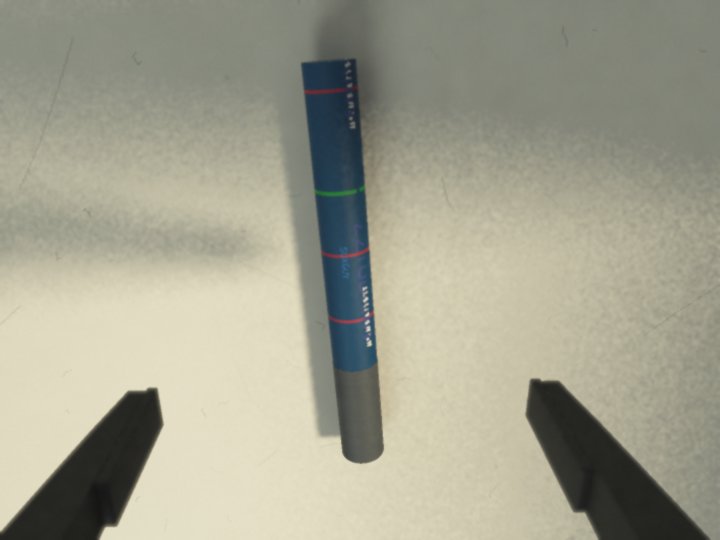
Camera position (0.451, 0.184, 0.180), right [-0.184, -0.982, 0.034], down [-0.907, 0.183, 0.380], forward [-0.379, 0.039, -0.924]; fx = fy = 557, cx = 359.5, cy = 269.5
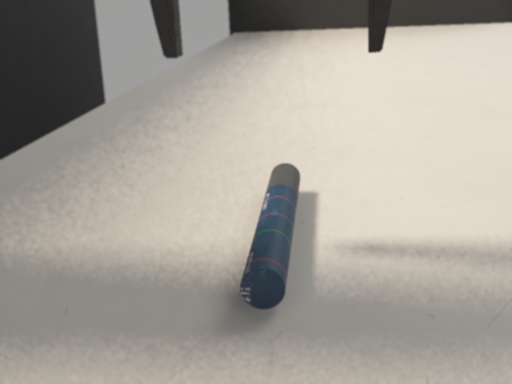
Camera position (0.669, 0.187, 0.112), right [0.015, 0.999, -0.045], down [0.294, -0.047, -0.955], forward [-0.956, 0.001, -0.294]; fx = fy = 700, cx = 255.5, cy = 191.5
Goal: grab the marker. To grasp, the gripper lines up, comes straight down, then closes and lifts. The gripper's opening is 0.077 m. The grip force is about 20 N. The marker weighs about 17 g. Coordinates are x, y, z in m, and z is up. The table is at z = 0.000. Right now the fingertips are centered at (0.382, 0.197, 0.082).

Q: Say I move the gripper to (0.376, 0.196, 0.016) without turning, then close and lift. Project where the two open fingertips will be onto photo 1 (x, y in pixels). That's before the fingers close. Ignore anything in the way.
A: (228, 295) and (466, 291)

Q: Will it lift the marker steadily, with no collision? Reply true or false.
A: false

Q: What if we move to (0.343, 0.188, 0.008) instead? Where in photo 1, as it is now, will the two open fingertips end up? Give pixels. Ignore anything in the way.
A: (280, 366) and (495, 361)

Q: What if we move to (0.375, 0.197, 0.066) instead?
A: (187, 388) and (505, 381)

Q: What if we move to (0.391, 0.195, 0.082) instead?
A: (152, 366) and (530, 357)
